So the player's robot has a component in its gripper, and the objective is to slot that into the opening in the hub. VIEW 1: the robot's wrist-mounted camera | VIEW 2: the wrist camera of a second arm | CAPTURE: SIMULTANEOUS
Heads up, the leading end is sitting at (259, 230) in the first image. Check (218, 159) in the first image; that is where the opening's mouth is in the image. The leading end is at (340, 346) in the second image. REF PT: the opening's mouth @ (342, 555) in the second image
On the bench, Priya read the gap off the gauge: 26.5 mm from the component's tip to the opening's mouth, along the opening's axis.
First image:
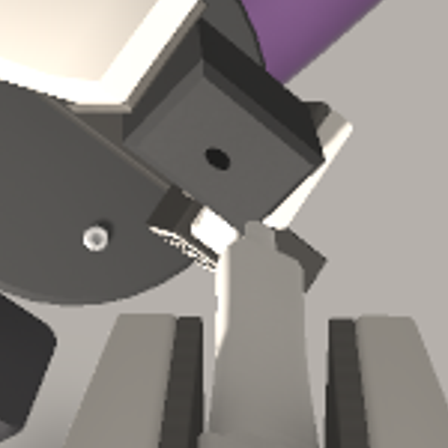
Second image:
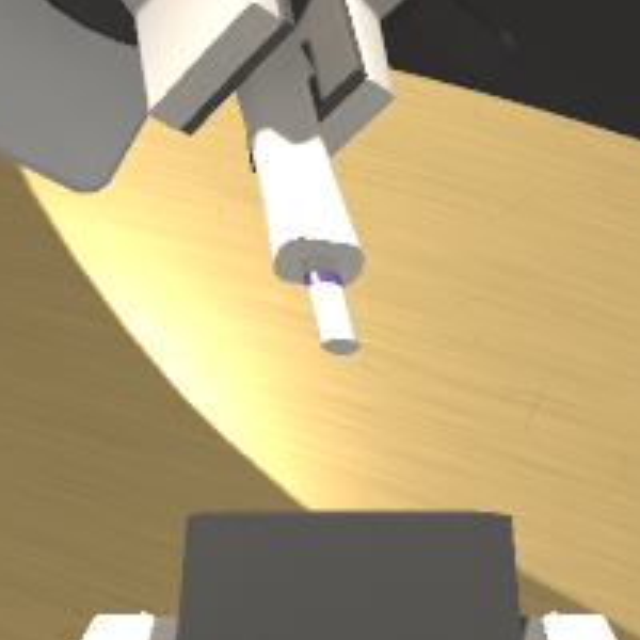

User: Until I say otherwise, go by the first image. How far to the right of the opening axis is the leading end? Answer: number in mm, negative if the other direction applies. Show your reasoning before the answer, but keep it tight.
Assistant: Leading end at (259, 230), opening at (218, 159)
Gap along the axis ≈ 26.5 mm
Pushed straight in, it lands at (241, 132)
Its miss has a component of 27.5 px to the right
Scale that way ≈ 7.54 px/mm
Offset = 27.5 / 7.54 = 3.6 mm
Answer: 3.6
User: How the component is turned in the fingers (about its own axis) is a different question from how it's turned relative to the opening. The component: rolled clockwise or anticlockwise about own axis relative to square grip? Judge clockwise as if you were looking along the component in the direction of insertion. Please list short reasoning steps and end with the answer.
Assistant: Across its leading end, its midline runs from (245, 224) to (274, 236)
Square in the fingers, that would run from (243, 230) to (275, 230)
So it's rolled about 24° clockwise
Answer: clockwise
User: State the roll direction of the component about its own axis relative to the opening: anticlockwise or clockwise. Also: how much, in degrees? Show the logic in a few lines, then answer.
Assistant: Across its leading end, its midline runs from (245, 224) to (274, 236)
Matched to the opening, that would run from (247, 220) to (271, 240)
So it's rolled about 18° anticlockwise
Answer: 18° anticlockwise
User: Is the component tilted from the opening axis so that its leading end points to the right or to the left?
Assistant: right
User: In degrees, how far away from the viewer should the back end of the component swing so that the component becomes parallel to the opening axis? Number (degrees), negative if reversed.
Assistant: 10
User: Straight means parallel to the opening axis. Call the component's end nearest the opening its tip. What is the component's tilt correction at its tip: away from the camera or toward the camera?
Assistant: The tip needs 10° toward the camera.
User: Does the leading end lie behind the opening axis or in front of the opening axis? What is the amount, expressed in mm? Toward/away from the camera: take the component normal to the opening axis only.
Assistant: 3.3 mm in front
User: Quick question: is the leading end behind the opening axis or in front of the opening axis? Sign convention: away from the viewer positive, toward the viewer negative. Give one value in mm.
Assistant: -3.3
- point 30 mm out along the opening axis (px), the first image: (234, 276)
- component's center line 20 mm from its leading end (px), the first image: (260, 301)
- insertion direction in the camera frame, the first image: [-0.09, -0.61, 0.78]
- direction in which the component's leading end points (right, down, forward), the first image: [-0.01, -0.48, 0.88]
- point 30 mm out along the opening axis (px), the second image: (343, 281)
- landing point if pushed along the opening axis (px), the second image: (339, 590)
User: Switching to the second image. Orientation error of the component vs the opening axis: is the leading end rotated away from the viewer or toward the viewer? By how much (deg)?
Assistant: 4° toward
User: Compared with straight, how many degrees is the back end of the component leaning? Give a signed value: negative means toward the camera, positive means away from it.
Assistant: +4°
